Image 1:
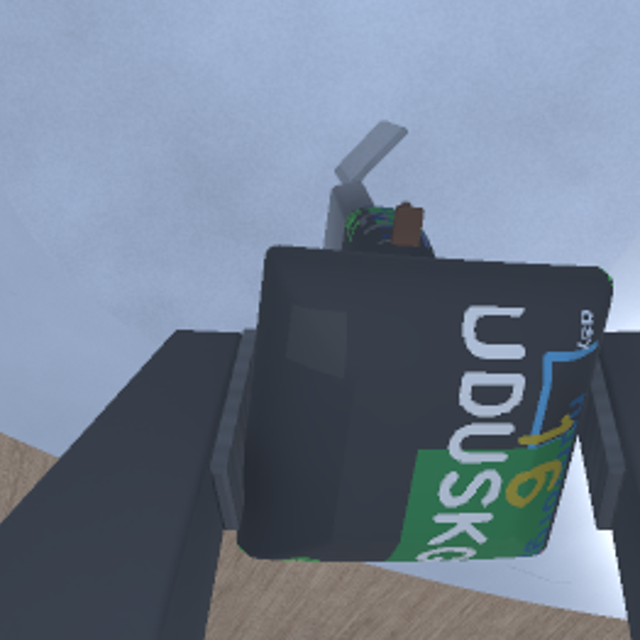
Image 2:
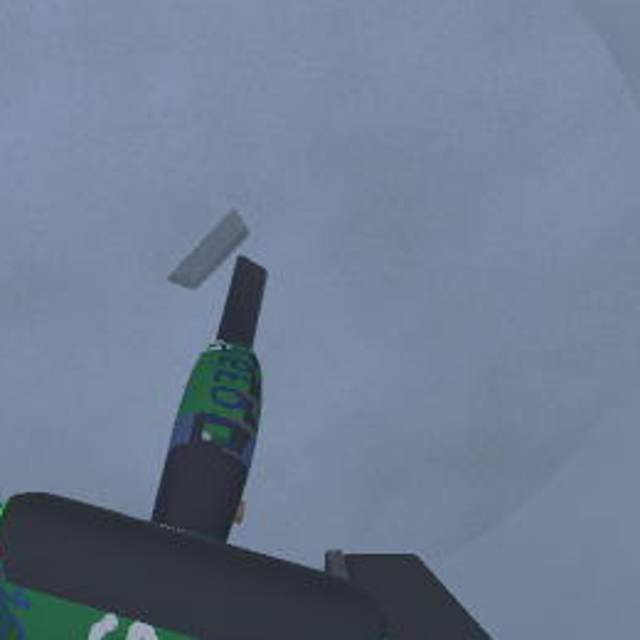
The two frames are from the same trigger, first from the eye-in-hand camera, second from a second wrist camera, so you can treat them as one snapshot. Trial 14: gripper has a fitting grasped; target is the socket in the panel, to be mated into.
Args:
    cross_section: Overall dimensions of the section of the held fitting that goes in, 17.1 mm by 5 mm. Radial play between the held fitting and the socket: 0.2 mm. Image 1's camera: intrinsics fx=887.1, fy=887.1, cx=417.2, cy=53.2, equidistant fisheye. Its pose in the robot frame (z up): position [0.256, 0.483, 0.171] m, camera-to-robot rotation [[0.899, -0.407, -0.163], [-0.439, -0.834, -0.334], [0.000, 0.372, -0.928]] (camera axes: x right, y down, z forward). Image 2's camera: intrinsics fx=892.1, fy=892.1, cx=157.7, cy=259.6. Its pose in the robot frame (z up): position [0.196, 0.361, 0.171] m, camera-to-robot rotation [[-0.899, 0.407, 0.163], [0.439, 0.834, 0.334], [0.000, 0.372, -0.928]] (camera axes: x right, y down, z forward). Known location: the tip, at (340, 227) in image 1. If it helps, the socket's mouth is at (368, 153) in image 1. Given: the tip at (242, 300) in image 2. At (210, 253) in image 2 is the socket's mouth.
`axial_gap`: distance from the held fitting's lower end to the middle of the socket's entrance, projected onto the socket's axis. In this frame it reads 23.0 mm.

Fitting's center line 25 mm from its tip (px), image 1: (364, 287)
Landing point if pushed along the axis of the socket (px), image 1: (349, 160)
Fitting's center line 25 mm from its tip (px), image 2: (215, 417)
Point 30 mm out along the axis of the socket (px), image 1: (358, 244)
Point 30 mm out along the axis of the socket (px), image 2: (222, 329)
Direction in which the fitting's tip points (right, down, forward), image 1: [-0.22, -0.15, 0.97]
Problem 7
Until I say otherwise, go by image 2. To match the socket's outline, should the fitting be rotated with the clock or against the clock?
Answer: with
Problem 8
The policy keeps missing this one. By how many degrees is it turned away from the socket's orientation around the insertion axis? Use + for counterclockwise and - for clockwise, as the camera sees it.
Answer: 30.4°
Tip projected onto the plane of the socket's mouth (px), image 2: (231, 246)
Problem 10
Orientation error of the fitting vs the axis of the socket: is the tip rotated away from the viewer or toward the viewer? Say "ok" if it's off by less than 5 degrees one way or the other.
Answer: Toward
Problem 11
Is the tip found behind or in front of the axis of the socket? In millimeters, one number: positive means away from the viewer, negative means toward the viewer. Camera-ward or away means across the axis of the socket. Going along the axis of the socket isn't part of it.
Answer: -0.7
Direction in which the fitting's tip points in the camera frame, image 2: [0.22, -0.56, 0.80]
